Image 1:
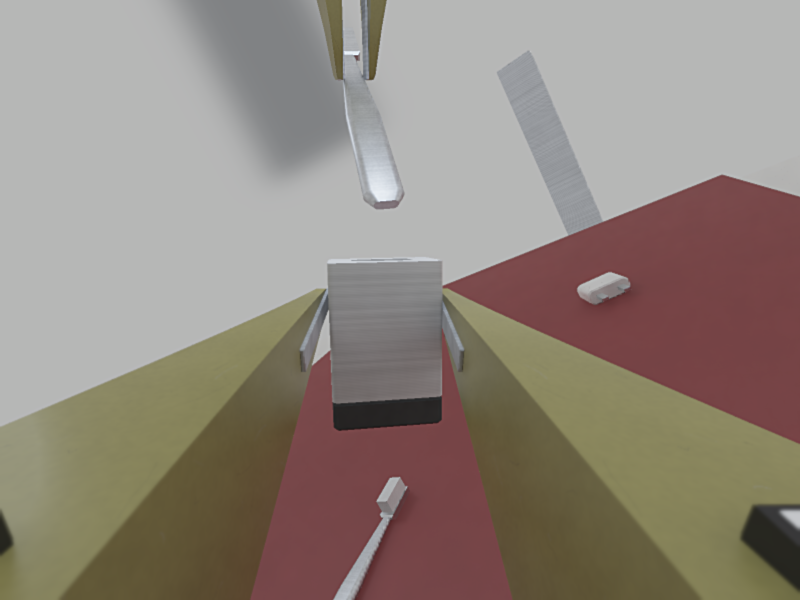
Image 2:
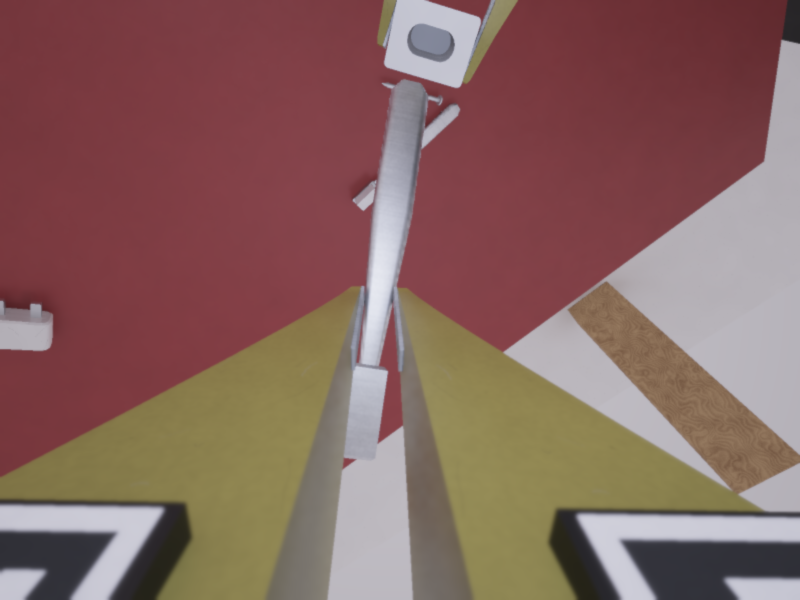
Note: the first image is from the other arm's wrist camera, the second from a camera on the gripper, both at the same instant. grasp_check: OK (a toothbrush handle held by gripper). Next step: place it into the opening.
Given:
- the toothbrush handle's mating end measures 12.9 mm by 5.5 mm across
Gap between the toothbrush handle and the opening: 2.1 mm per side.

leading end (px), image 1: (386, 204)
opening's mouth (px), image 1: (381, 259)
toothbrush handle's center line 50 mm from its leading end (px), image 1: (362, 113)
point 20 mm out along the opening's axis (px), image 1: (380, 185)
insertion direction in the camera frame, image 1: [0.02, 0.99, 0.14]
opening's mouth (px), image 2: (430, 43)
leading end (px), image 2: (411, 84)
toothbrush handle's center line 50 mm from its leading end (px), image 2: (390, 223)
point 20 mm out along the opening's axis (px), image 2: (430, 46)
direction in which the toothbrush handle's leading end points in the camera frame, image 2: [0.14, -0.97, 0.18]
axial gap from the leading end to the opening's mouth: 15.9 mm
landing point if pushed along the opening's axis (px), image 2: (413, 78)
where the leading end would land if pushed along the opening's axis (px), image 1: (387, 257)
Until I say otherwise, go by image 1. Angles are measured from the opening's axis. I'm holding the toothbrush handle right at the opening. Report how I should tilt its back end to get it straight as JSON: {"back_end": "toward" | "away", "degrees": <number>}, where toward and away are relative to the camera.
{"back_end": "toward", "degrees": 42}
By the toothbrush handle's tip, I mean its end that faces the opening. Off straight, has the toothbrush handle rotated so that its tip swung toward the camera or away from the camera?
Toward the camera
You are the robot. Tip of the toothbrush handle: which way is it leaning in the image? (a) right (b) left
a
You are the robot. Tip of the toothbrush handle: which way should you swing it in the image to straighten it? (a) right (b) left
b
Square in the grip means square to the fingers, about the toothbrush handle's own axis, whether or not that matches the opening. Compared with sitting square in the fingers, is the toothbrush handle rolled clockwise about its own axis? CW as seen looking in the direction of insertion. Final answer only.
yes
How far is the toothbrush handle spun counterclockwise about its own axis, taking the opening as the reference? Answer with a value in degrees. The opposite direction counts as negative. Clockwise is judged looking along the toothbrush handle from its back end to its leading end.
1
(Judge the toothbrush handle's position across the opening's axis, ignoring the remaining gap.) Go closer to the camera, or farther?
Closer.
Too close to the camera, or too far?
Too far.
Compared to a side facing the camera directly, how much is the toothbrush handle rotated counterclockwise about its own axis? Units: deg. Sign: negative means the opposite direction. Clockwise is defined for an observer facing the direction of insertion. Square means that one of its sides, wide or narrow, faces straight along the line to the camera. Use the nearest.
14
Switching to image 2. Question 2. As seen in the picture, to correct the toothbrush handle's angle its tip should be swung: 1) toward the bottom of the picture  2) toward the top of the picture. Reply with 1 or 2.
1
